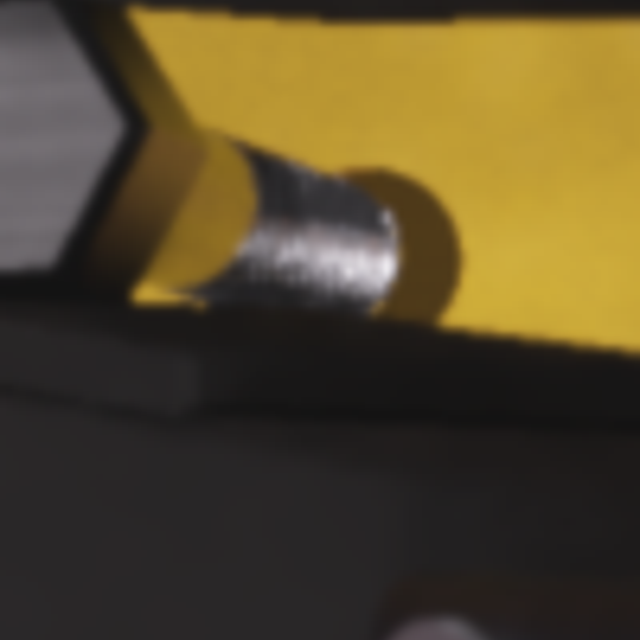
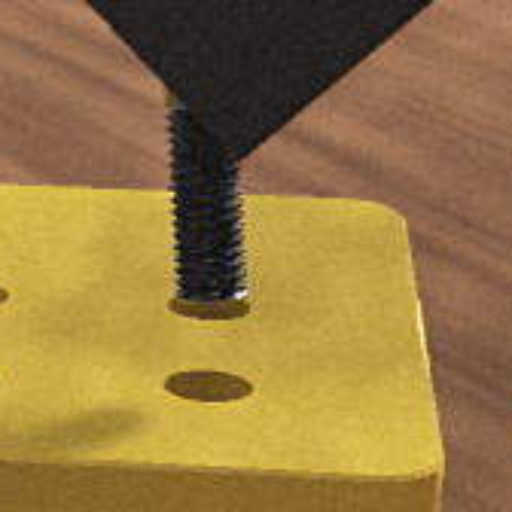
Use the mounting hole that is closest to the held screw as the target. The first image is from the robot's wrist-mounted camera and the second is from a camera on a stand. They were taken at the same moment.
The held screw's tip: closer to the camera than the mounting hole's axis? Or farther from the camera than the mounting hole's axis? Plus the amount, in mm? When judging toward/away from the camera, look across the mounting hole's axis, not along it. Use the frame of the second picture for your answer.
Farther, 0.2 mm
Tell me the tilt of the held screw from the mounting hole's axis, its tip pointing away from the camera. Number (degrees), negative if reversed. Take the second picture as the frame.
-7
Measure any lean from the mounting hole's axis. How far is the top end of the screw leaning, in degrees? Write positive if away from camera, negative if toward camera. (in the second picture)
+7°
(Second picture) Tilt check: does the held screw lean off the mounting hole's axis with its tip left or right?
Right
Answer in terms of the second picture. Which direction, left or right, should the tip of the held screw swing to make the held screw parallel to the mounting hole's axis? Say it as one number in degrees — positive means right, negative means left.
-6
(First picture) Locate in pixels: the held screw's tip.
(323, 256)
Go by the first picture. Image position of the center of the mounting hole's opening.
(366, 258)
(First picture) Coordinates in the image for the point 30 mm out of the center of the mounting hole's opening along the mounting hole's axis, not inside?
(181, 266)
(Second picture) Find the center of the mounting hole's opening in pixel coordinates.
(207, 386)
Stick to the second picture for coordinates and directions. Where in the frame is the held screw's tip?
(212, 297)
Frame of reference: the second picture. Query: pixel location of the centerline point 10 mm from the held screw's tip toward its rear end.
(205, 175)
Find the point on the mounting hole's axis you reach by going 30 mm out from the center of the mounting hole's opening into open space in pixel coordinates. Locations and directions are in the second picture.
(229, 28)
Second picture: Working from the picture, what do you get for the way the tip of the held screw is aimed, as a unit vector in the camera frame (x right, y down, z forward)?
[0.10, 0.97, 0.23]
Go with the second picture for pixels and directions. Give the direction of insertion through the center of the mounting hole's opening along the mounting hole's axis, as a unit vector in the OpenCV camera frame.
[0.02, 0.93, 0.37]
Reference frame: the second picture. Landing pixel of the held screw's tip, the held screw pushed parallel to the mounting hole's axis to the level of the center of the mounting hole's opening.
(206, 385)
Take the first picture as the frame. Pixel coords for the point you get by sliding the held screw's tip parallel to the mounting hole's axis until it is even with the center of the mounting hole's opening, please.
(364, 254)
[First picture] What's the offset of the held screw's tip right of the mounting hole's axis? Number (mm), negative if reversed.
-0.1
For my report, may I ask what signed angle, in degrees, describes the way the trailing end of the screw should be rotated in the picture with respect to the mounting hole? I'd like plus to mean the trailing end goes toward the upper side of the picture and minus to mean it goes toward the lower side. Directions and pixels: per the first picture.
-7°
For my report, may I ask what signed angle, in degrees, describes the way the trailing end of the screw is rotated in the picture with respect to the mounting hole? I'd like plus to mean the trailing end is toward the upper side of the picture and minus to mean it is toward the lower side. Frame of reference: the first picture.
+7°
